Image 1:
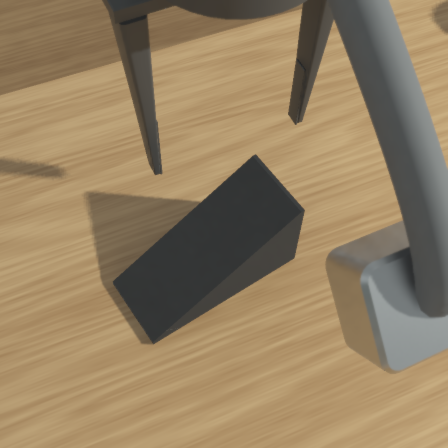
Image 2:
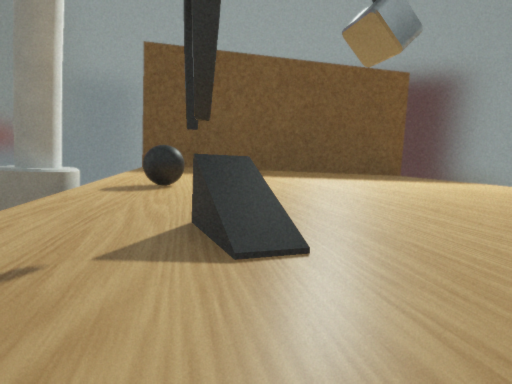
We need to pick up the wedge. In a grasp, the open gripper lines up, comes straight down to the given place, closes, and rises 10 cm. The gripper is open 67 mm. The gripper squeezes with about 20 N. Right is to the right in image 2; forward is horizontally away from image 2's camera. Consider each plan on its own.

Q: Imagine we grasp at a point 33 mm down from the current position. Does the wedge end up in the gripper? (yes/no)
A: no

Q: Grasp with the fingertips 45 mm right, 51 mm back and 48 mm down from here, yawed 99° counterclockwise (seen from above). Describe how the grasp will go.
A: The fingers miss it, and close on air.

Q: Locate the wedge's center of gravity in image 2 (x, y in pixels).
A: (234, 205)

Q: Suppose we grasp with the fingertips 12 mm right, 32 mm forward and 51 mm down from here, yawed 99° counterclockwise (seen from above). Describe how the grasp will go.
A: The fingers miss it, and close on air.

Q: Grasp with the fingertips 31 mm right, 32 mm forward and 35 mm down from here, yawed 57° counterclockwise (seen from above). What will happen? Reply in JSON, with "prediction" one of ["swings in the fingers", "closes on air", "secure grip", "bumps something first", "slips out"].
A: {"prediction": "slips out"}

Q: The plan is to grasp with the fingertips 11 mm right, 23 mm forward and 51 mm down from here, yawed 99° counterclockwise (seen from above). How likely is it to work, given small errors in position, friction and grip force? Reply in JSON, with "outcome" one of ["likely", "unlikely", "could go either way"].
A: {"outcome": "could go either way"}
